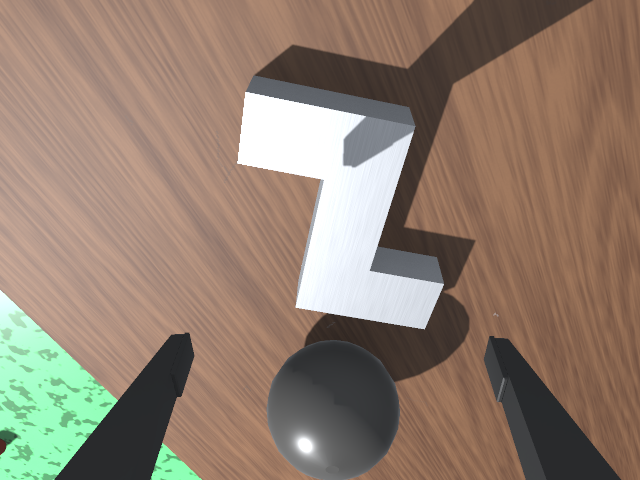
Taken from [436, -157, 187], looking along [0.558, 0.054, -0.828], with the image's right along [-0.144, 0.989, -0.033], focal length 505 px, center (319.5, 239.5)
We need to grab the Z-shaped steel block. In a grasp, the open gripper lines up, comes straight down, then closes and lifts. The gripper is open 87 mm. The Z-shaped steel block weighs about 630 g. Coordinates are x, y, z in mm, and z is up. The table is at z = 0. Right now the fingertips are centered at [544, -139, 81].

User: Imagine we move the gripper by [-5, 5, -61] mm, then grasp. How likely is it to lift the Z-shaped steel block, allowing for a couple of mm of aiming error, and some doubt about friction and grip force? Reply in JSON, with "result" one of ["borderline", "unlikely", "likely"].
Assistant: {"result": "borderline"}

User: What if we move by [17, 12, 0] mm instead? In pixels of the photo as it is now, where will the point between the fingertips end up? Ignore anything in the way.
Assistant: [365, 387]

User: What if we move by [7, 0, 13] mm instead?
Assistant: [333, 398]

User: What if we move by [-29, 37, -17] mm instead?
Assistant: [478, 250]
